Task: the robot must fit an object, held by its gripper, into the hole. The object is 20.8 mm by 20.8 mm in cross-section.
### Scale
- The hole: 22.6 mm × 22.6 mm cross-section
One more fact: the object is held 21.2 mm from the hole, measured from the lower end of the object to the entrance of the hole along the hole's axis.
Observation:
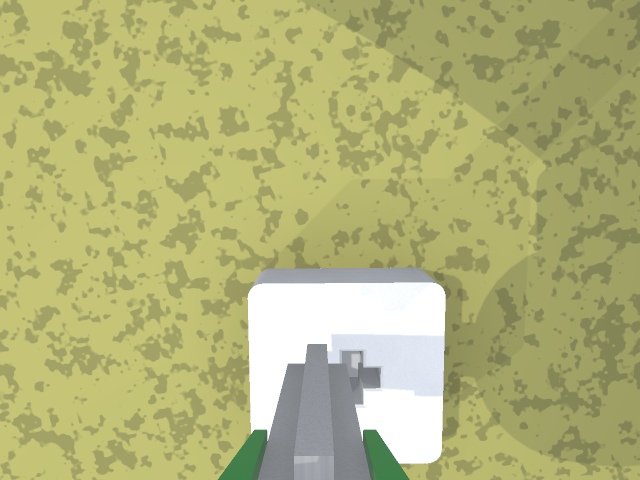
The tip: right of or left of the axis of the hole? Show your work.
Tip at (317, 373), hole at (352, 379)
Gap along the axis ≈ 21.2 mm
Pushed straight in, it lands at (317, 352)
Its miss has a component of 33.1 px left
Scale that way ≈ 2.5 px/mm
Offset = 33.1 / 2.5 = 13.2 mm
Answer: Left

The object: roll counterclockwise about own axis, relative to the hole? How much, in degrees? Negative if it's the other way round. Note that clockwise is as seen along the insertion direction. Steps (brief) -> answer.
Across its tip, its midline runs from (287, 373) to (346, 373)
Matched to the hole, that would run from (287, 373) to (346, 372)
So it's rolled about 0°
Answer: 0

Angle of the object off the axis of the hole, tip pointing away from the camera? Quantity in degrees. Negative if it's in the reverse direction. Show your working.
If it were straight, the object would be seen about 22° from end-on
It's seen about 15° from end-on
Its tail end leans 22 - 15 = 7° towards the camera, so its tip points away from the camera
Answer: 7

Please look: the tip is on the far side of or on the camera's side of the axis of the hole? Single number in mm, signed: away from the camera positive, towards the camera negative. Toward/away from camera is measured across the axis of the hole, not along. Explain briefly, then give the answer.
Tip at (317, 373), hole at (352, 379)
Gap along the axis ≈ 21.2 mm
Pushed straight in, it lands at (317, 352)
Its miss has a component of 29.8 px towards the camera
Scale that way ≈ 2.41 px/mm
Offset = 29.8 / 2.41 = 12.4 mm
Answer: -12.4

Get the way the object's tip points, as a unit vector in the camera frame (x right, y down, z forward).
[0.00, 0.00, 1.00]
